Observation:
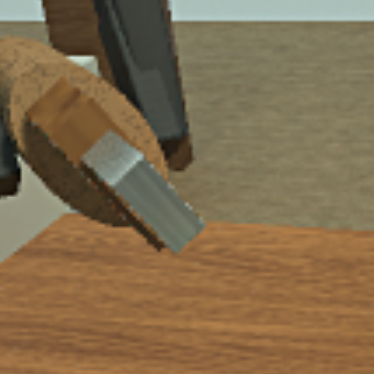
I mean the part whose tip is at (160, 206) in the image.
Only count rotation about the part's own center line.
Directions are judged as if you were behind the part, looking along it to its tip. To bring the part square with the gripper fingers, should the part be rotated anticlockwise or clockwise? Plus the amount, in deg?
anticlockwise, 31 degrees
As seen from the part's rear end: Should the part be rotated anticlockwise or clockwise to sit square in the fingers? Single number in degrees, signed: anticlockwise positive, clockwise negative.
31
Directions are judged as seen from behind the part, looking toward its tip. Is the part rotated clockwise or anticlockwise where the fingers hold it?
clockwise
